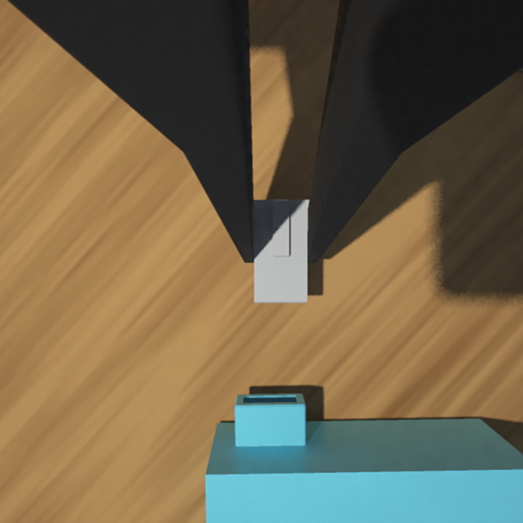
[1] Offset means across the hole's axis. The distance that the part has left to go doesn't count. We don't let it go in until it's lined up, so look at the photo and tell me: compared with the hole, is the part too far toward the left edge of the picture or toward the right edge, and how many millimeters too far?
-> Toward the right edge, 3.0 mm

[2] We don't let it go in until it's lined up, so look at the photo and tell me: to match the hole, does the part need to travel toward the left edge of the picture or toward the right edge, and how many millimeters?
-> Toward the left edge, 3.0 mm
